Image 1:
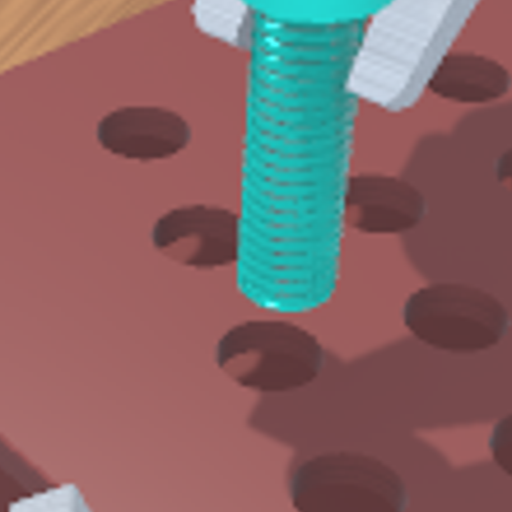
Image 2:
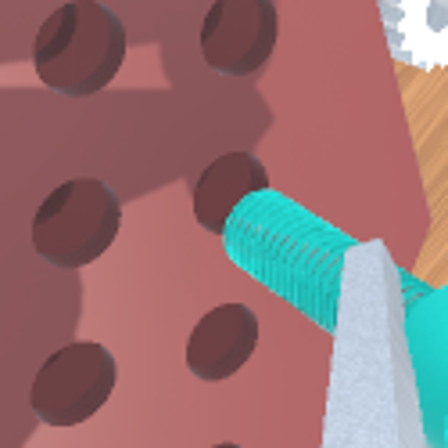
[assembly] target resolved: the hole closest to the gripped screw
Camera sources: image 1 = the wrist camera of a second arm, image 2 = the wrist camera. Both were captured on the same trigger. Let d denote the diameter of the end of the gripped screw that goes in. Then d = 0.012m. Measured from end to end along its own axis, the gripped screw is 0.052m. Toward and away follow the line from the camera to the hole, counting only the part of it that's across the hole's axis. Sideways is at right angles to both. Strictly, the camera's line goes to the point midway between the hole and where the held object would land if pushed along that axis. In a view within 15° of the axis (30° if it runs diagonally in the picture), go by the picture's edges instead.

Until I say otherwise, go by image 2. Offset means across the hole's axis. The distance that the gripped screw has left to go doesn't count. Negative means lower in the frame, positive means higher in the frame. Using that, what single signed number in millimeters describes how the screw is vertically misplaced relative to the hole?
-2.0 mm
